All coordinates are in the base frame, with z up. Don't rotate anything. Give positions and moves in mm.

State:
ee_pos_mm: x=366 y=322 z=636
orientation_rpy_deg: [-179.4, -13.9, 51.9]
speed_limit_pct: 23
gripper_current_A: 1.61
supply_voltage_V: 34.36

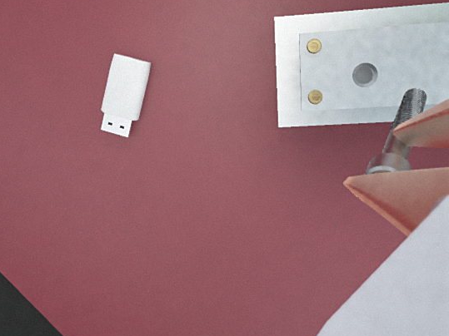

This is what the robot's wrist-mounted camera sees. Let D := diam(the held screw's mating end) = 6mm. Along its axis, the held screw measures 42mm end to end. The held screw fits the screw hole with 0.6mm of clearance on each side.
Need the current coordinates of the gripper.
x=366 y=322 z=636
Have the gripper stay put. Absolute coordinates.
x=366 y=322 z=636
